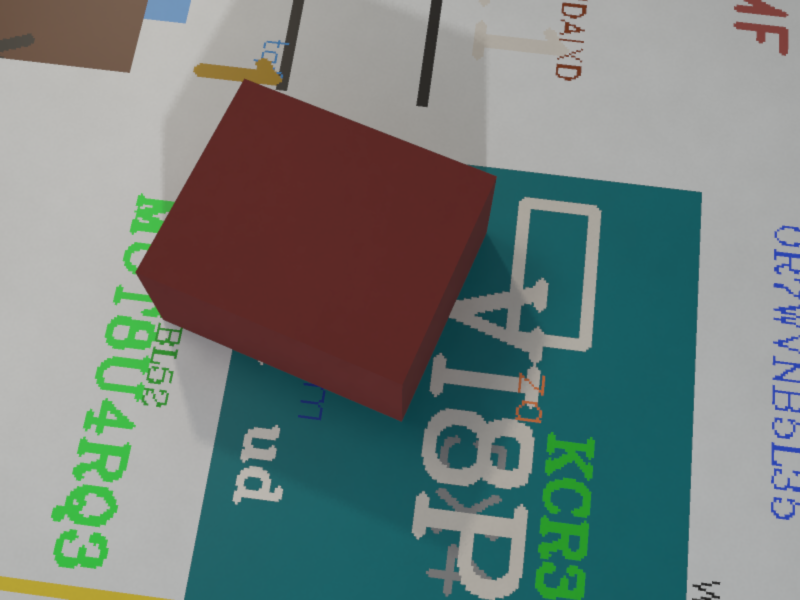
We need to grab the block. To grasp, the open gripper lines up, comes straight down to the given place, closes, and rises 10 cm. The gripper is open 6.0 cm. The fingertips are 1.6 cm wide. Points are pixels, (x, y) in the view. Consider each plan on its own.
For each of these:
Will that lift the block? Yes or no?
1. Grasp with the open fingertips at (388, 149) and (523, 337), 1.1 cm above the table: No
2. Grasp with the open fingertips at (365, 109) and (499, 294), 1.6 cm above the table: No
